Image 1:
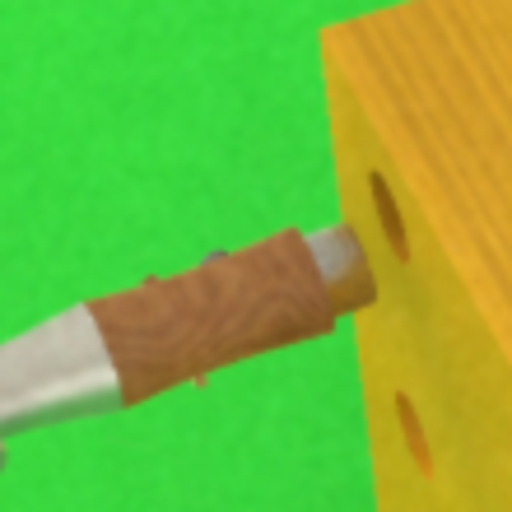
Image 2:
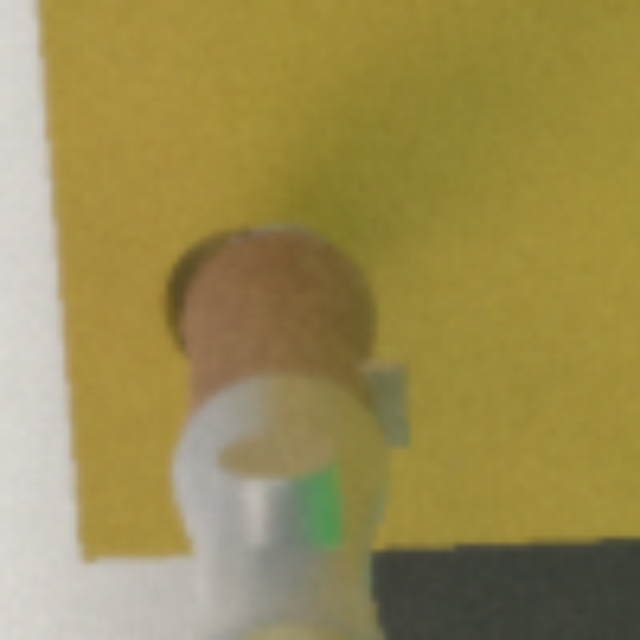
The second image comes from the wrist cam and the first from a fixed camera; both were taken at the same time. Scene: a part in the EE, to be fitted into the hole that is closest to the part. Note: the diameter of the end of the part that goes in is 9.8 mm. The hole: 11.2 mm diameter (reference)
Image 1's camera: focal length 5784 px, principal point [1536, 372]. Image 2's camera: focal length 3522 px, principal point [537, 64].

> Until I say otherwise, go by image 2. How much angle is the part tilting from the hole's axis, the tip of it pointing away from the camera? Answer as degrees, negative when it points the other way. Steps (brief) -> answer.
If it were straight, the part would be seen about 21° from end-on
It's seen about 21° from end-on
Its rear end leans 21 - 21 = 0°
Answer: 0

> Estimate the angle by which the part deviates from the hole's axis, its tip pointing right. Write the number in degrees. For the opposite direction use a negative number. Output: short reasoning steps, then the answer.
Tip at [280, 292]
30 mm back along its center line: [283, 474]
If it were straight, that would be at [260, 477]
The difference has a component of 21.7 px right
At about 17.15 px/mm, that's 21.7 / 17.15 = 1.3 mm
Its rear end leans asin(1.3 / 30) = 2° that way, so its tip points left
Answer: -2

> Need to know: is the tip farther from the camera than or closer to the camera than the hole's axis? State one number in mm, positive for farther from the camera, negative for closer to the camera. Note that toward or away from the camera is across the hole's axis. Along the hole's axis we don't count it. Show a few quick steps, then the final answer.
Image 2: tip at [280, 292], hole at [245, 305]
Image 1: tip at [360, 262], hole at [389, 217]
Let g be the gap along the axis, d the offset away from image 2's camera, and s the offset to the right in image 2
s ≈ 2.2 mm
In image 2 it looks -1.2 mm out along the axis: 0.36 g + 0.93 d - 0.01 s = -1.2
In image 1 it looks 4.6 mm out along the axis: 0.98 g + 0.11 d + 0.17 s = 4.6
Solving: g = 4.7 mm, d = -3.1 mm
Answer: -3.1
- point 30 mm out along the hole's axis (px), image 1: [129, 302]
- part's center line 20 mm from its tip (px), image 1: [189, 324]
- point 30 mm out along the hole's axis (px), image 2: [222, 487]
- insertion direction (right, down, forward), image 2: [-0.03, -0.30, 0.95]
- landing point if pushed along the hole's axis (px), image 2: [282, 268]
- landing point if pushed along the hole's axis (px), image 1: [400, 248]
